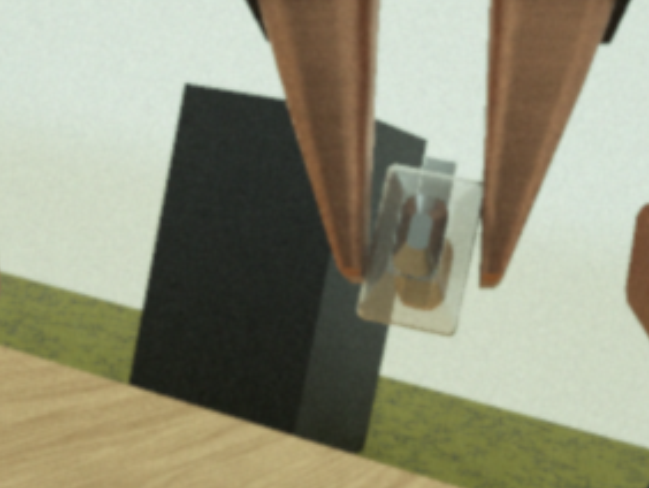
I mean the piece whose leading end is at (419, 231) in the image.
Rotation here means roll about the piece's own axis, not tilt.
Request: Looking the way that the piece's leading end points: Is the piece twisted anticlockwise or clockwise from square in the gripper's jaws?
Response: anticlockwise
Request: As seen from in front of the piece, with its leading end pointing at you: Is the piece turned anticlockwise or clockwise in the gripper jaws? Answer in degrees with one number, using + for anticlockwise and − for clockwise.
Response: -10
